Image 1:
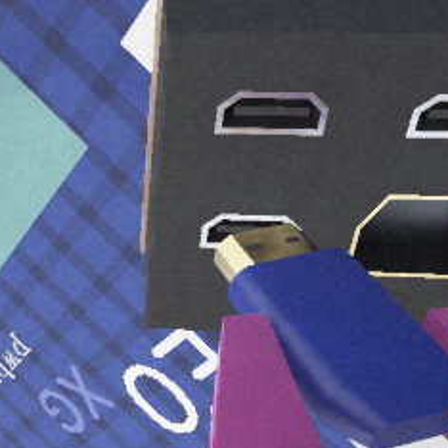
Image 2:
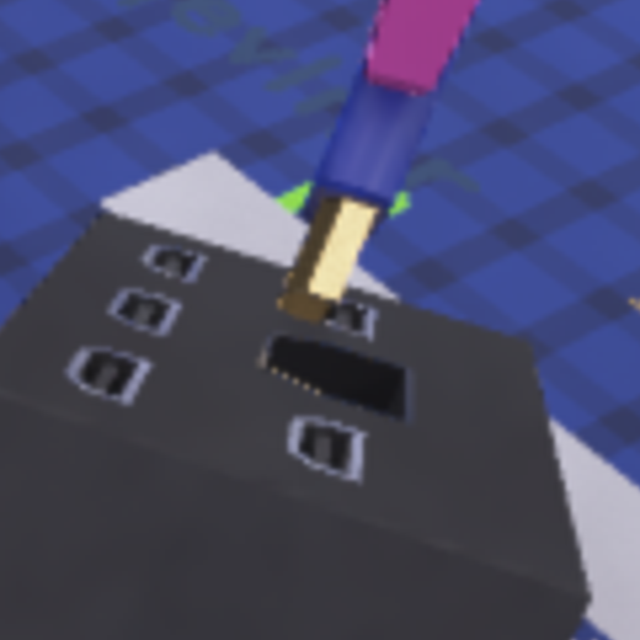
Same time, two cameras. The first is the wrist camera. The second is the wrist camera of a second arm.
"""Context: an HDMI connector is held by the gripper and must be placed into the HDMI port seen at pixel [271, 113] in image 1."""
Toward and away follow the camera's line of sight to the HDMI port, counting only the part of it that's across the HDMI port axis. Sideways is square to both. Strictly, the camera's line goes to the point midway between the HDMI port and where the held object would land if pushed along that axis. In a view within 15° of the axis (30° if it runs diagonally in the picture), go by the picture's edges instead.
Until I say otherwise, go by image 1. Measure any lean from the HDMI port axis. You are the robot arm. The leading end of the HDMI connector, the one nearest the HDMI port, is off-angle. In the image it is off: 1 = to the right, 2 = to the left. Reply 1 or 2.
2
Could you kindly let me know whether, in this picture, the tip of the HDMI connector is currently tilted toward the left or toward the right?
The tip is tilted toward the left.
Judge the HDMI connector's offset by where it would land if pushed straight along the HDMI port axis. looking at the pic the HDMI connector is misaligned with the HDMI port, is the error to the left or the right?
to the left
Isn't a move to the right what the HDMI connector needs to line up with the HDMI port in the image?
Yes
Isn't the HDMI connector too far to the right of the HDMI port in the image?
No
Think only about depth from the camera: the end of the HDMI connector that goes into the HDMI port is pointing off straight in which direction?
Toward the camera
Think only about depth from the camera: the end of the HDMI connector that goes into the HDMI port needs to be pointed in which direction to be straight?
Away from the camera
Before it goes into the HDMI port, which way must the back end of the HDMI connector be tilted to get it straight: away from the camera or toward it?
The back end must be tilted 9° toward the camera.
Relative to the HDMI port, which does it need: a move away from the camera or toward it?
toward
